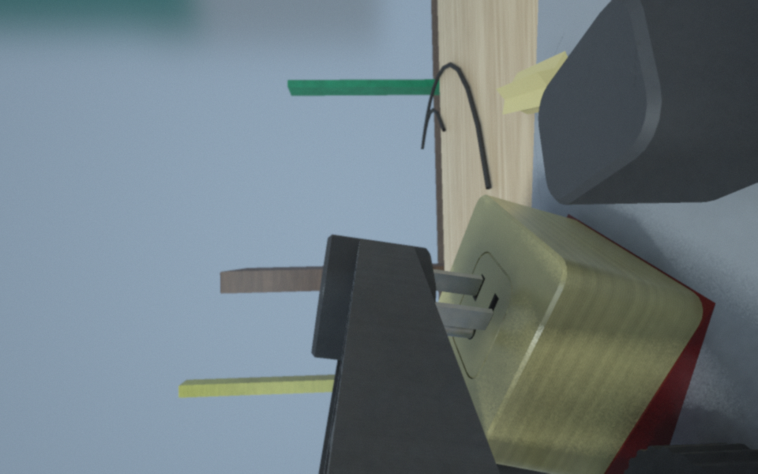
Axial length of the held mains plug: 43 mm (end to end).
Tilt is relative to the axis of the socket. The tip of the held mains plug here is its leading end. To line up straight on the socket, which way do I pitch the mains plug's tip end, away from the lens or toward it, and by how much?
Away from the lens, 2.9°
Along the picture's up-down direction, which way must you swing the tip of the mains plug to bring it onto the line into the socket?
Downward
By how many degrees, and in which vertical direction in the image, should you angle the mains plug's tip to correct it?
5.9° down
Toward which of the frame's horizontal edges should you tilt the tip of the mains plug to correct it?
Toward the bottom edge
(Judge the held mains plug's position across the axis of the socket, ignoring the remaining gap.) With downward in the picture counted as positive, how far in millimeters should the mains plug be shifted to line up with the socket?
-1 mm
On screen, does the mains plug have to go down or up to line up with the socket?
Up
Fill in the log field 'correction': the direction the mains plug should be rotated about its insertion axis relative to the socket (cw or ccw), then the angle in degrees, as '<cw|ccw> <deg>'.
ccw 15.8
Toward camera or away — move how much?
11 mm away from the camera.
